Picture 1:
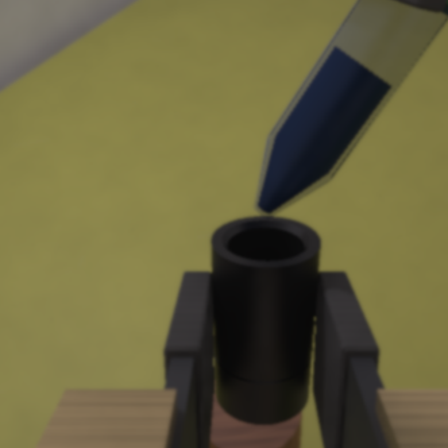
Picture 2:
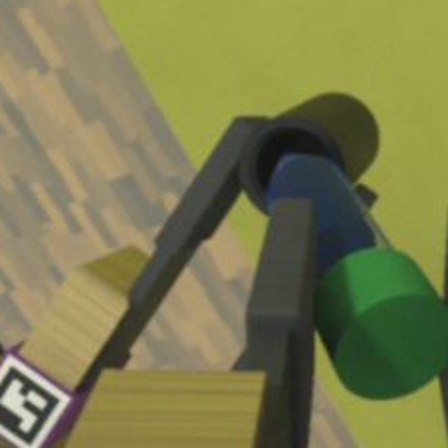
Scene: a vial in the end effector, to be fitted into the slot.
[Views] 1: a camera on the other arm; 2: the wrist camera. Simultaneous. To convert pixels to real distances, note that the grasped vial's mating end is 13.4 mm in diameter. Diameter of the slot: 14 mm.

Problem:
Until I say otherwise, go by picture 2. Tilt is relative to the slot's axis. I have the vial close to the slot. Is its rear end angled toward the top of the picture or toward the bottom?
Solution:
Bottom
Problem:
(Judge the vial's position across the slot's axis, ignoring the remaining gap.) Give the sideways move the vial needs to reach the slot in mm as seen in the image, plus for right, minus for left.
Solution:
-0.7 mm
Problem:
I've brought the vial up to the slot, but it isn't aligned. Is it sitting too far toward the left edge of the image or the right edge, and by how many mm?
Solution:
The right edge, 0.7 mm
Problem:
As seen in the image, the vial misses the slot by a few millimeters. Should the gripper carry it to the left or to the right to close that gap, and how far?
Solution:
To the left, 0.7 mm
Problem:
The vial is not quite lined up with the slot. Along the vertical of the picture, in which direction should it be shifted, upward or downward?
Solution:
Downward
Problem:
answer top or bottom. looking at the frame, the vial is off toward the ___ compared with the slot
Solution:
top
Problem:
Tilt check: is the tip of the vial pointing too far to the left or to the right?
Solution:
left
